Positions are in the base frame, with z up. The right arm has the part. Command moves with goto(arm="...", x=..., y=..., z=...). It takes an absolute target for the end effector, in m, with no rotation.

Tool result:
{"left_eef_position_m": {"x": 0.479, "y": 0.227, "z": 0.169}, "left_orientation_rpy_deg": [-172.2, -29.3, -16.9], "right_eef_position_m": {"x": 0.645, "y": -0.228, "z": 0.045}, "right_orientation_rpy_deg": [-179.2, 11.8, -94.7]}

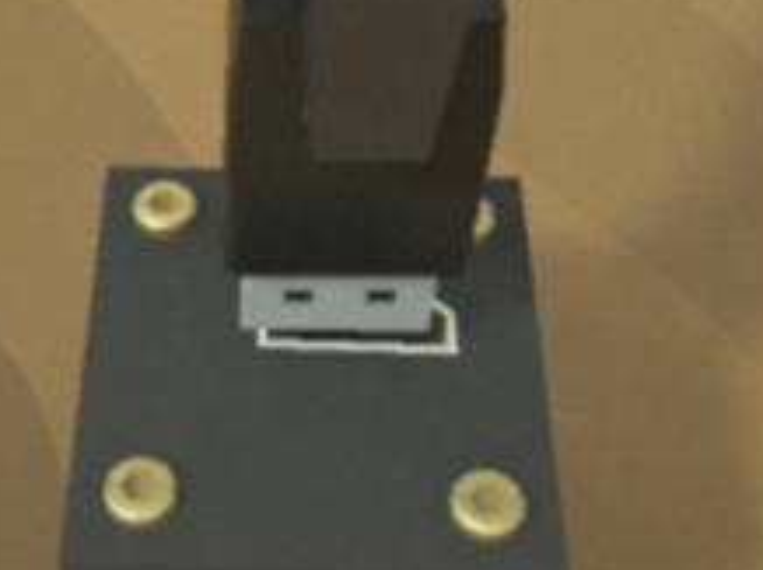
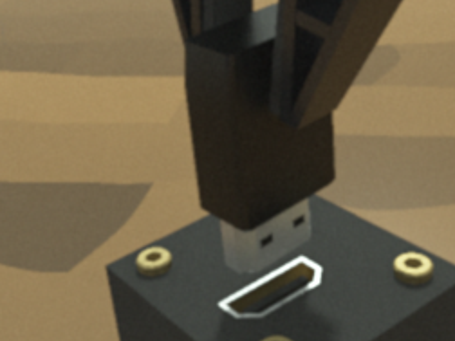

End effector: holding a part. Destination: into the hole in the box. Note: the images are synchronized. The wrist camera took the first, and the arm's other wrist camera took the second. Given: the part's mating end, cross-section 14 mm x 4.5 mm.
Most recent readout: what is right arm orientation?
[-179.2, 11.8, -94.7]
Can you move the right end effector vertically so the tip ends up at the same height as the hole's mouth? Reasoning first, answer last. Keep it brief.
Now at {"x": 0.645, "y": -0.228, "z": 0.045}
Move by {"x": 0.000, "y": 0.000, "z": -0.004}
x: 0.645 + 0.000 = 0.645
y: -0.228 + 0.000 = -0.228
z: 0.045 - 0.004 = 0.041
Answer: goto(arm="right", x=0.645, y=-0.228, z=0.041)
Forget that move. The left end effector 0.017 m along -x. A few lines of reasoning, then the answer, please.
Now at {"x": 0.479, "y": 0.227, "z": 0.169}
Move by {"x": -0.017, "y": 0.000, "z": 0.000}
x: 0.479 - 0.017 = 0.462
y: 0.227 + 0.000 = 0.227
z: 0.169 + 0.000 = 0.169
Answer: goto(arm="left", x=0.462, y=0.227, z=0.169)
